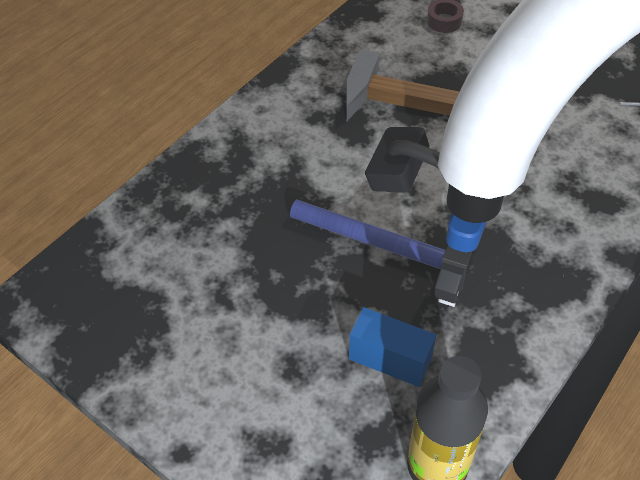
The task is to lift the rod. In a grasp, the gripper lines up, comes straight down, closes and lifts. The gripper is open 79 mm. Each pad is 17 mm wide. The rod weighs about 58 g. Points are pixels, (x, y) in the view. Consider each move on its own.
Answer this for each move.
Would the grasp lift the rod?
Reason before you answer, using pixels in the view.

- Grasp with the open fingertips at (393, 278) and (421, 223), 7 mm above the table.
Way in: clear.
The fingers overlap it by 14 mm from their tips.
Width at the pads: 20 mm
Once gripped, the pads press on it head-on.
Weight: about 58 g
Center of mass: (375, 236), 38 mm horizontally from the middle of where it's gripped
The pads can hold that.
Answer: Yes

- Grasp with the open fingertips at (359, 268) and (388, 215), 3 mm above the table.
Way in: clear.
The fingers overlap it by 18 mm from their tips.
Width at the pads: 20 mm
Once gripped, the pads press on it head-on.
Weight: about 58 g
Center of mass: (375, 236), 1 mm horizontally from the middle of where it's gripped
The pads can hold that.
Answer: Yes

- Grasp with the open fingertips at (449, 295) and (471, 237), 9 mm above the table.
Way in: clear.
The fingers overlap it by 11 mm from their tips.
Width at the pads: 20 mm
Once gripped, the pads press on it head-on.
Weight: about 58 g
Center of mass: (375, 236), 93 mm horizontally from the middle of where it's gripped
The pads can hold that.
Answer: Yes

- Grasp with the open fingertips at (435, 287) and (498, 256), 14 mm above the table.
Way in: clear.
The fingers overlap it by 5 mm from their tips.
They only catch its edge, so the first finger pushes it aside.
Answer: No

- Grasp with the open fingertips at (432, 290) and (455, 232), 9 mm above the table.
Way in: clear.
The fingers overlap it by 12 mm from their tips.
Width at the pads: 20 mm
Once gripped, the pads press on it head-on.
Weight: about 58 g
Center of mass: (375, 236), 78 mm horizontally from the middle of where it's gripped
The pads can hold that.
Answer: Yes

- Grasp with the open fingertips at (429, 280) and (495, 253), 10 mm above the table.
Way in: clear.
The fingers overlap it by 11 mm from their tips.
They meet a corner or a slope.
That's too steep for friction to hold.
Answer: No

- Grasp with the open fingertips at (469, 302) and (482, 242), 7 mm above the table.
Way in: clear.
Between the pads: nothing. They close 6 mm to the side of it.
Answer: No

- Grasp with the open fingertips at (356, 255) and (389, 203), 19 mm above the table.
Way in: clear.
The fingers overlap it by 2 mm from their tips.
They meet a corner or a slope.
That's too steep for friction to hold.
Answer: No
